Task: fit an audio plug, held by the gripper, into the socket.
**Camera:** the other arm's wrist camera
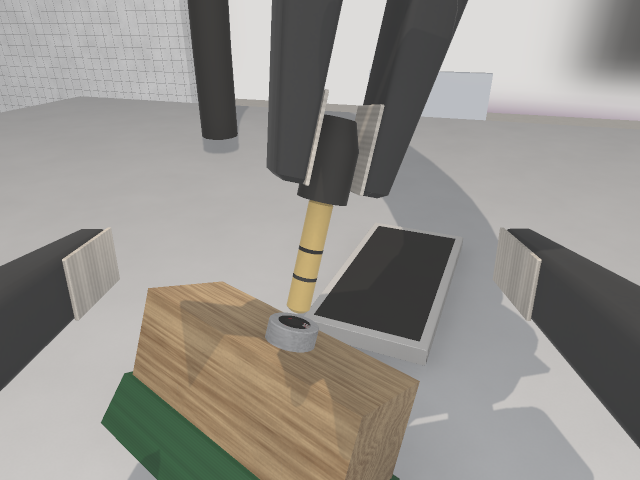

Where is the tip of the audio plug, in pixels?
(297, 310)
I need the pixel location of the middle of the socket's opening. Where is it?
(294, 321)
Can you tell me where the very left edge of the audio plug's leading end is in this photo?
(289, 308)
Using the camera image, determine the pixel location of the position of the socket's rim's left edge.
(285, 319)
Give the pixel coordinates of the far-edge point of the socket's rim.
(295, 318)
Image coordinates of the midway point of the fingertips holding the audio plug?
(325, 186)
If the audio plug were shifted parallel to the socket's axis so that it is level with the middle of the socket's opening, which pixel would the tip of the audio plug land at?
(282, 371)
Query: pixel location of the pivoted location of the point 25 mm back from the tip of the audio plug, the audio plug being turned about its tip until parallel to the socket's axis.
(319, 218)
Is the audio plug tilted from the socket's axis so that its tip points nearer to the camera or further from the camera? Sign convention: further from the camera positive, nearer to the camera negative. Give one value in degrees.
2
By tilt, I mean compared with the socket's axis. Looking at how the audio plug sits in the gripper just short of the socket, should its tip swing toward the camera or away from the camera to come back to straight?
Its tip should swing 2° toward the camera.
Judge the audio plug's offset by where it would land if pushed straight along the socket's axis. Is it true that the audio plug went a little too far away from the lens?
No
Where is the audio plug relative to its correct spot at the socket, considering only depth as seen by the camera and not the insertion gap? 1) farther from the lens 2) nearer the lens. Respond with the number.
2
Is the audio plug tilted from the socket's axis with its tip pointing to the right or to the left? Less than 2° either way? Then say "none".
none
